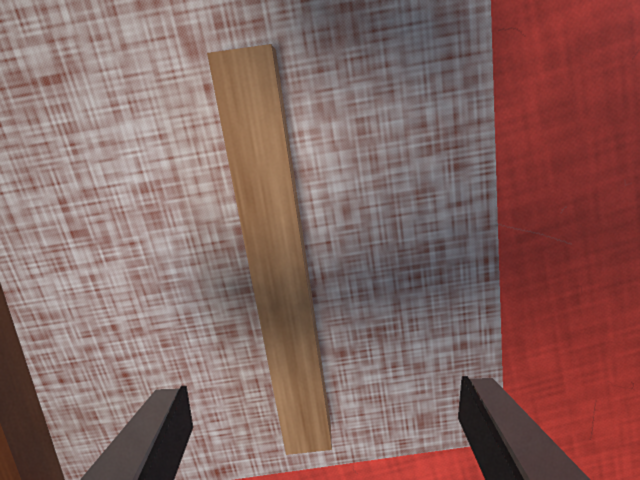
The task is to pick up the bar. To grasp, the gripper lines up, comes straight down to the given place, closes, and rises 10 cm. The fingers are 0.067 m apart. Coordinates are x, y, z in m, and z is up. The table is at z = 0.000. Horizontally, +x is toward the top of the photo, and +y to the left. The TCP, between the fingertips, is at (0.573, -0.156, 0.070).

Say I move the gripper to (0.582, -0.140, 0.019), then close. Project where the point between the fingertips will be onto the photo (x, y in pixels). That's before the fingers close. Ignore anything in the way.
(277, 282)

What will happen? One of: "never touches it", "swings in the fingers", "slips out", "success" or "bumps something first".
never touches it

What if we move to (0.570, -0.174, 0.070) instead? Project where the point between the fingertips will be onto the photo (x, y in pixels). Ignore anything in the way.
(398, 410)

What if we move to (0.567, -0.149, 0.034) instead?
(301, 343)
